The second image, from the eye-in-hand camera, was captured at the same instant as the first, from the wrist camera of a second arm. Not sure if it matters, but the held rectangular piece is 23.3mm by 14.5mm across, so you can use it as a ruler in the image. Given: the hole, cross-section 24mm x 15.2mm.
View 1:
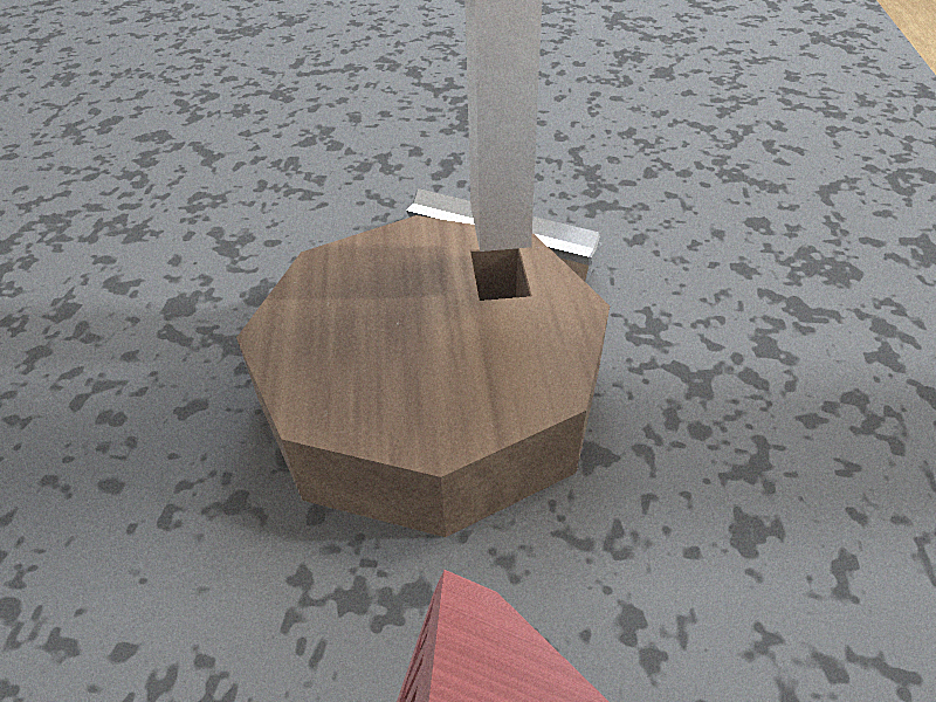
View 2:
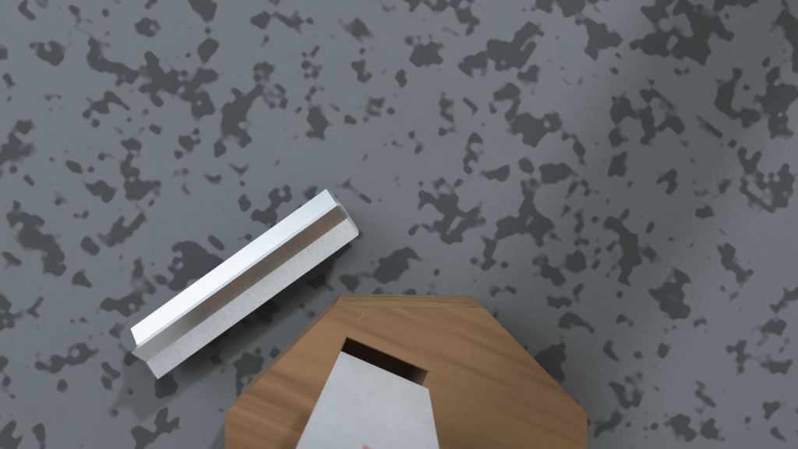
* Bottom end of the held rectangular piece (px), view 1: (499,226)
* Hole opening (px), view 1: (499,272)
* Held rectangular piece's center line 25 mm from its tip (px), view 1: (500,146)
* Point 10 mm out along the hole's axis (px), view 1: (499,245)
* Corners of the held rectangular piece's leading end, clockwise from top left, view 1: (470,207), (518,203), (531,247), (479,251)
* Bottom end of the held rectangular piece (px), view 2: (372,397)
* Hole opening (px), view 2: (376,380)
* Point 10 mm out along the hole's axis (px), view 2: (376,391)
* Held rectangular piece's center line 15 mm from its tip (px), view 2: (369,417)
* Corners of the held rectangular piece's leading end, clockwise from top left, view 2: (340,351), (428,388), (404,443), (317,405)
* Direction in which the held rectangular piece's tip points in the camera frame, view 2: [0.00, 0.00, 1.00]
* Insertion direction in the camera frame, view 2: [-0.04, -0.01, 1.00]
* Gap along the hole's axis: 16.2 mm
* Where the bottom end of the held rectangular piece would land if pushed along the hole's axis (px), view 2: (373,379)
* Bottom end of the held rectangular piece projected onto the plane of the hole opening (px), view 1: (499,270)

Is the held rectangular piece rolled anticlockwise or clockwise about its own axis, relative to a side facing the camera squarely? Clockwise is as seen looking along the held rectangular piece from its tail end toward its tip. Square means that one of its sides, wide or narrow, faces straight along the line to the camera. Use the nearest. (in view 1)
Anticlockwise

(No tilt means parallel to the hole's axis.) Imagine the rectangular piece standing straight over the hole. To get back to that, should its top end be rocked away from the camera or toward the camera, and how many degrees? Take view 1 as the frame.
Toward the camera, 2 degrees.

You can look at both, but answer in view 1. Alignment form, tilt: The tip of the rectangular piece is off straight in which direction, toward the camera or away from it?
The tip is off straight by 2° toward the camera.

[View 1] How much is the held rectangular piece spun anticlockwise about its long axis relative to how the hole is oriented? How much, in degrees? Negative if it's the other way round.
0

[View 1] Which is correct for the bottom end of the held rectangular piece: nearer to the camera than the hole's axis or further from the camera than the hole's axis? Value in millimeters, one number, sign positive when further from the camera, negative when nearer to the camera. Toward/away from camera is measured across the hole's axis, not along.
1.0

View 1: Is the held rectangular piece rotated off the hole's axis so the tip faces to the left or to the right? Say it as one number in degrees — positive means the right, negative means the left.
1

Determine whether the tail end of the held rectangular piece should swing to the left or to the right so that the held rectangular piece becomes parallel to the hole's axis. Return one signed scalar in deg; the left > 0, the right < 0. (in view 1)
-1
